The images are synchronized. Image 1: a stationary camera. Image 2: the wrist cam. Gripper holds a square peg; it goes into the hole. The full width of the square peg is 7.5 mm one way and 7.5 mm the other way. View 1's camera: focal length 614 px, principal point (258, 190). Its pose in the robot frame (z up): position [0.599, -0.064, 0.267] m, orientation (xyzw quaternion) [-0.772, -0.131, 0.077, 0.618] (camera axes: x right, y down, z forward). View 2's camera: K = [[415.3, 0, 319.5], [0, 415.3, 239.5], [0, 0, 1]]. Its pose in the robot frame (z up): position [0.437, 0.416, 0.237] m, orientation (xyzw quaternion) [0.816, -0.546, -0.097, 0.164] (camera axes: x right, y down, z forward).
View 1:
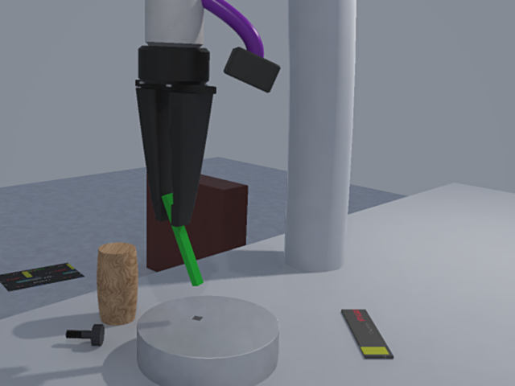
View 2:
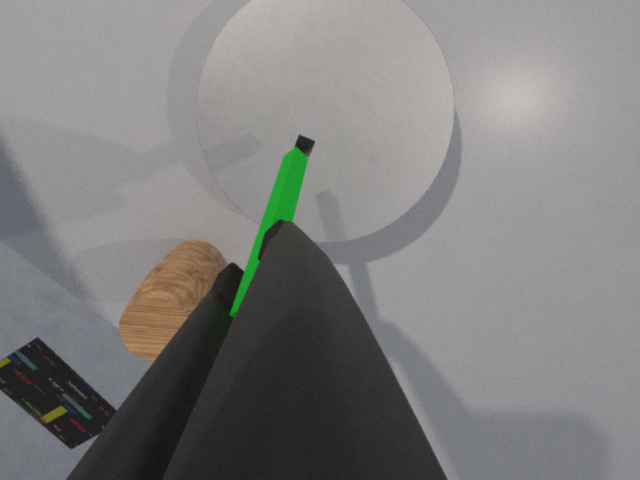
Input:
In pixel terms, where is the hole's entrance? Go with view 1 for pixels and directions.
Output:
(197, 318)
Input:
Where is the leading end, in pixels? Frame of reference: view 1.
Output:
(198, 284)
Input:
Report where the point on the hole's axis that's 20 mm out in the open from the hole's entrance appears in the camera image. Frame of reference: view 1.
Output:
(197, 297)
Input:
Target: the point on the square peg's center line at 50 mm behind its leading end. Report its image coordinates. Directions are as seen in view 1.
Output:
(179, 231)
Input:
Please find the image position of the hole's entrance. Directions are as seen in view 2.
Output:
(304, 146)
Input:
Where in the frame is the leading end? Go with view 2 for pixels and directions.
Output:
(296, 157)
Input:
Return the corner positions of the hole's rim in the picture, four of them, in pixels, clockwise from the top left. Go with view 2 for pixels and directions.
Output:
(299, 134), (315, 141), (308, 157), (292, 150)
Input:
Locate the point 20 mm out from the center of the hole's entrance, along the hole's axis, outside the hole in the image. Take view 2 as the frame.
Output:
(303, 153)
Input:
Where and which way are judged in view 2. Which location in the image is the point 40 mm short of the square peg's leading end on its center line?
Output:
(278, 216)
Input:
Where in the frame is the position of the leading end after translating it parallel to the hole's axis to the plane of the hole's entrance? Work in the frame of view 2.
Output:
(298, 145)
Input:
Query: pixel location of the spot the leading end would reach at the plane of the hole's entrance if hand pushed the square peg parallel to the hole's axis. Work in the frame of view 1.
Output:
(197, 316)
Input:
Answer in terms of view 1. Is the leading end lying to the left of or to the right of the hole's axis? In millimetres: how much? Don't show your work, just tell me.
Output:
0 mm
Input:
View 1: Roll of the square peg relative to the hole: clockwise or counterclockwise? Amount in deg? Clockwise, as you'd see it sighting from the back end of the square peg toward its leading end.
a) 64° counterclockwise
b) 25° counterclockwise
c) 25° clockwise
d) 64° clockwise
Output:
c
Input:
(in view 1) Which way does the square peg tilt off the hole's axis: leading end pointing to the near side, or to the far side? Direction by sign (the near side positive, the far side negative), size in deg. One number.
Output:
+8
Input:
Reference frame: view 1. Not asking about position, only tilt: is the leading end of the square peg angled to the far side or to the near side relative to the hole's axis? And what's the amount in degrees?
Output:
near side, 8°
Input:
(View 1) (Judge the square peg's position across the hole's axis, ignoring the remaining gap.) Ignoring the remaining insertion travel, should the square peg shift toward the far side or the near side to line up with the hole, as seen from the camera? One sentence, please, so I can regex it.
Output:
It should shift toward the near side.
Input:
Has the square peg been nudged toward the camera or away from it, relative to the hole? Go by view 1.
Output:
Away from it
